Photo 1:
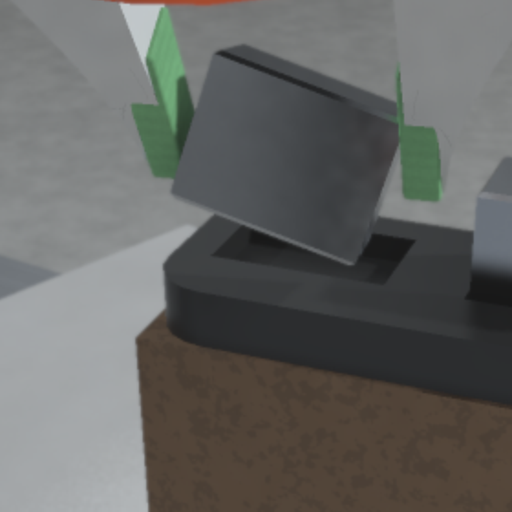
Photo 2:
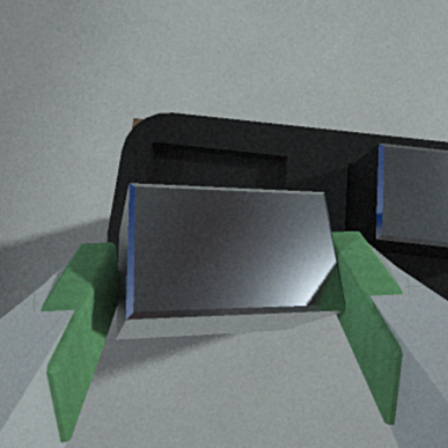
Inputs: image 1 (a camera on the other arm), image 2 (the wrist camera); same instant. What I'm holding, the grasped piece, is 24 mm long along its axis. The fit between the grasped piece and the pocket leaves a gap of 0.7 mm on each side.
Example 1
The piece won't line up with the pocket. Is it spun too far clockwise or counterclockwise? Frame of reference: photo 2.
It's spun 9° too far counterclockwise.

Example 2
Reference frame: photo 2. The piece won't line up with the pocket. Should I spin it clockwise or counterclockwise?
Spin it 9° clockwise.

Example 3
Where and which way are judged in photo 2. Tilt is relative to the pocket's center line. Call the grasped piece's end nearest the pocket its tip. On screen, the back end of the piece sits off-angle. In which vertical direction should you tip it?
Down

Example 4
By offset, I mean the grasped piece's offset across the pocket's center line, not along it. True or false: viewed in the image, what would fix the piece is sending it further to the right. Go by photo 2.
True

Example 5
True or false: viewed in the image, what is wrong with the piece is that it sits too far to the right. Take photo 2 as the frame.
False

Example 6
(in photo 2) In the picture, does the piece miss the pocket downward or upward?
It misses downward in the picture.

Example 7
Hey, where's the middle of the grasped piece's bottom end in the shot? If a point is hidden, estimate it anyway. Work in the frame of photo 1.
(272, 222)

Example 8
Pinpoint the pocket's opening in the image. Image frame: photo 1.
(315, 247)

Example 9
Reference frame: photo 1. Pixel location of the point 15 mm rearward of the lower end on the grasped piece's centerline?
(301, 135)

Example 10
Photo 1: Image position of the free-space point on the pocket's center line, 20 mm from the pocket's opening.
(315, 142)

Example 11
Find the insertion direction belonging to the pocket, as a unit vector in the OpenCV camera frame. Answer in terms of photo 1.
[-0.03, 0.85, 0.52]

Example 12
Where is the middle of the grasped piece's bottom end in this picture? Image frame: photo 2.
(201, 283)

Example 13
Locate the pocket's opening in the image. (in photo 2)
(214, 189)

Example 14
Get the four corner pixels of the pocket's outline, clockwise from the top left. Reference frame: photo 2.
(152, 141), (287, 156), (281, 240), (139, 225)

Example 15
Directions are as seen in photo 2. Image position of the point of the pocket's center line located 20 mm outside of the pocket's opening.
(213, 169)

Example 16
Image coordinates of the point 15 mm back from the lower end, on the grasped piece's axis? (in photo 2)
(223, 262)

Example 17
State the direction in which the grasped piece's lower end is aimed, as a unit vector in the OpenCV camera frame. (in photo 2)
[-0.28, 0.44, 0.85]

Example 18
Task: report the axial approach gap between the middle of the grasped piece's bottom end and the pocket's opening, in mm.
13.6

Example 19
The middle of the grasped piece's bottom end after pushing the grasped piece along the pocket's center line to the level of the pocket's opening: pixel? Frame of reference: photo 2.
(204, 281)

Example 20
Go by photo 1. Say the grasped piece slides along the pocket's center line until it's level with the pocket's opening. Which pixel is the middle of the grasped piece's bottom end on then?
(273, 296)
